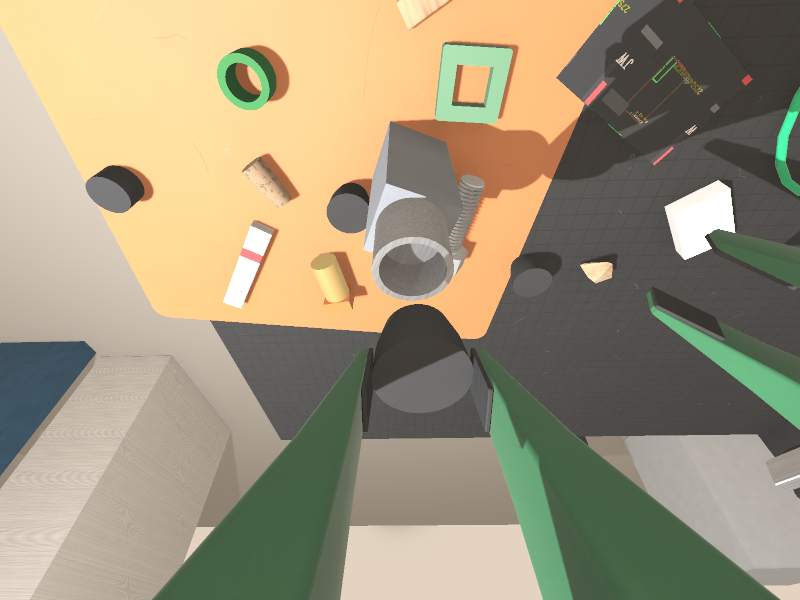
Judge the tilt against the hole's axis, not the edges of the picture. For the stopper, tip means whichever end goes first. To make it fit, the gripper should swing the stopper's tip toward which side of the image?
Right
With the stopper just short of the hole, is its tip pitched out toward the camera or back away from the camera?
Back away from the camera
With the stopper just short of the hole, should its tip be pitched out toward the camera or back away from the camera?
Out toward the camera
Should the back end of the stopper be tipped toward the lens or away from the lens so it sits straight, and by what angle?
Away from the lens, 12°
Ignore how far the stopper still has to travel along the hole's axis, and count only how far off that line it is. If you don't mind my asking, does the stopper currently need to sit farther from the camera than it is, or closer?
farther
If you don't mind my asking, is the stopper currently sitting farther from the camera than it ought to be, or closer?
closer
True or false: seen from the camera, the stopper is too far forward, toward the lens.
True
